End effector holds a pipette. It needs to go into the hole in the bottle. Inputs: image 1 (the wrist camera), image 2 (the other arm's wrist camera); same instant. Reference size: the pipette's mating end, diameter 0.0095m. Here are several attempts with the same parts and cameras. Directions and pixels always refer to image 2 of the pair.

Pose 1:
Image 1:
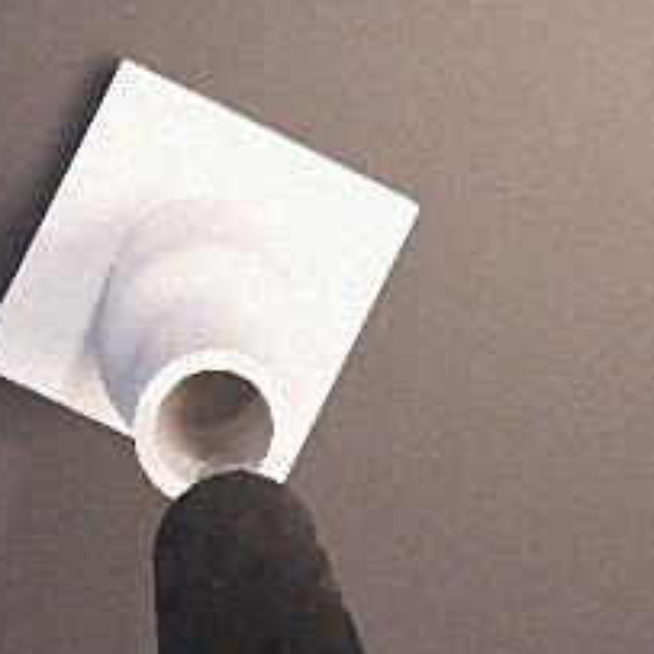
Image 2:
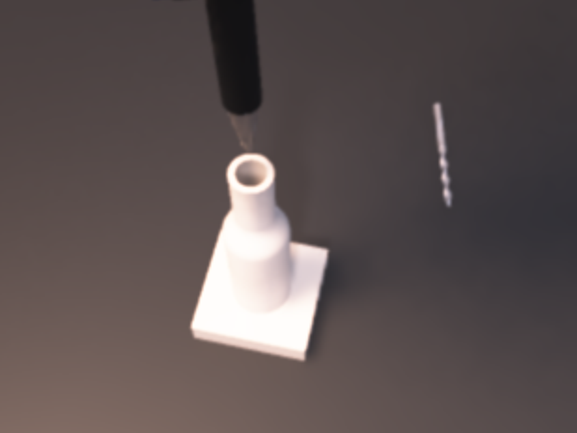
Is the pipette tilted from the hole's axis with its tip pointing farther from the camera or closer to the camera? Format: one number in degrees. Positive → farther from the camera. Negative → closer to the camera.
+1.5
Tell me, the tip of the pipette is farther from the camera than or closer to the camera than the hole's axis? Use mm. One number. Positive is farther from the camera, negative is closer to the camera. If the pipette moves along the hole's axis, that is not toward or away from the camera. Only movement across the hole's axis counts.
0
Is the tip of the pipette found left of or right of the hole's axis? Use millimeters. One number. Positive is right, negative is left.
0
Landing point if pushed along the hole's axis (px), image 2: x=250, y=172
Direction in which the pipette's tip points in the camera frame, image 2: [-0.01, 0.45, 0.89]

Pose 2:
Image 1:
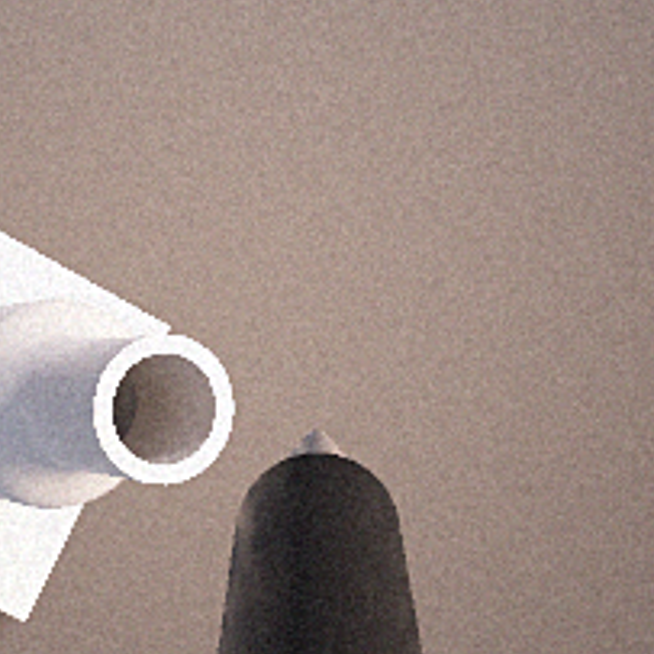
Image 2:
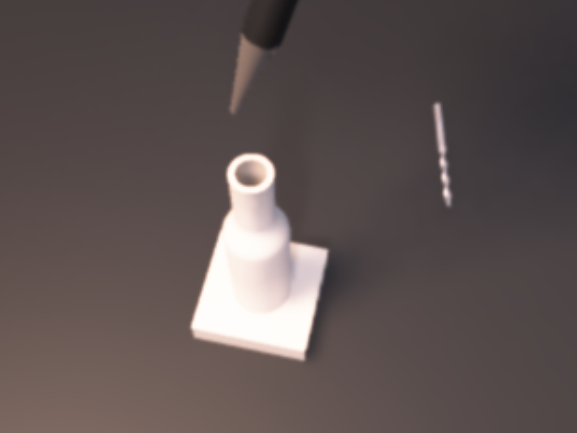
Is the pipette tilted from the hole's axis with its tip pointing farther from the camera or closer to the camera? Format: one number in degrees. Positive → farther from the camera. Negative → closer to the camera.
-15.8
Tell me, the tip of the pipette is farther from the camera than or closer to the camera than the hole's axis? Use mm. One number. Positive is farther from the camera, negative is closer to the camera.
+2
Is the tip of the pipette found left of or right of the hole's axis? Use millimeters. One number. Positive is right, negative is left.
-3
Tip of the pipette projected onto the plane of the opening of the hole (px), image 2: x=240, y=169
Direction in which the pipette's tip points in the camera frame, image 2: [-0.35, 0.69, 0.64]

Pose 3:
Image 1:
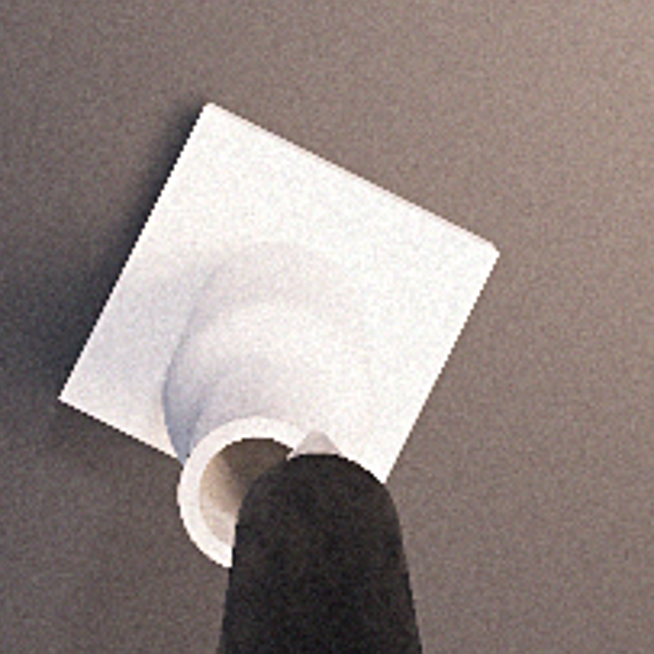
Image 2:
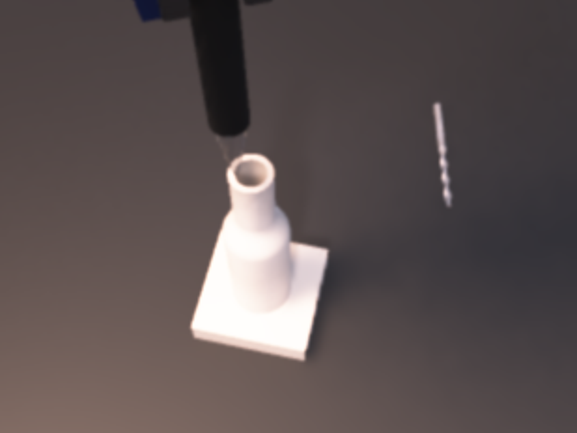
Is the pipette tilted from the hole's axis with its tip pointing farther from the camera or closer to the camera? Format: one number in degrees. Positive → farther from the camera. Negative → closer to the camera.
+0.1
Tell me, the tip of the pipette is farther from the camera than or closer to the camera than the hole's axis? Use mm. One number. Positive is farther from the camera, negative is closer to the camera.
-9
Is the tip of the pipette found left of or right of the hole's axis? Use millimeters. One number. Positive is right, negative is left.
-4
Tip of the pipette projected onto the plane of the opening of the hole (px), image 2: x=239, y=199
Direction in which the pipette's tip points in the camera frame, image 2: [-0.01, 0.48, 0.88]
